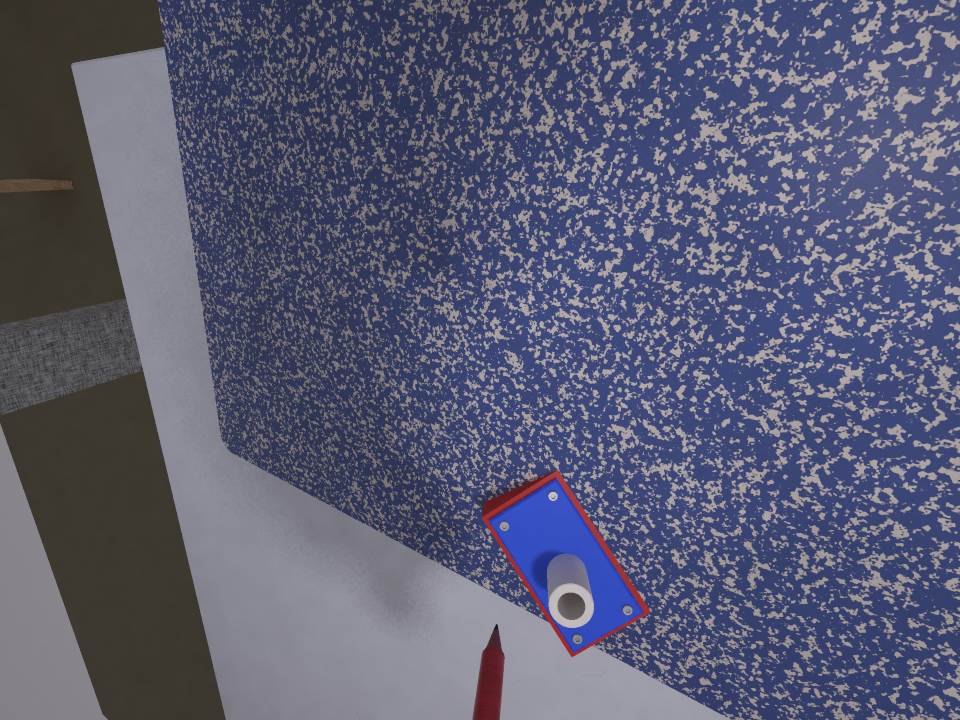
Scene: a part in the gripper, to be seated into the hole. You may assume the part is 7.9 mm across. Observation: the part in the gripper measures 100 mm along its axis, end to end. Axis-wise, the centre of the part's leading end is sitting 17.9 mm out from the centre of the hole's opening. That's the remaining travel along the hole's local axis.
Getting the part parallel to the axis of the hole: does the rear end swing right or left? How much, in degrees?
left, 0.3°
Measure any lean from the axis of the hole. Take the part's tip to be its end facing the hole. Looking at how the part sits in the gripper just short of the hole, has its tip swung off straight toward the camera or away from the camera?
Its tip has swung 4.6° toward the camera.
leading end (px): (496, 625)
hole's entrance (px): (571, 606)
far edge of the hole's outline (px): (571, 620)
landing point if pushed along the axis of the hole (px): (499, 602)
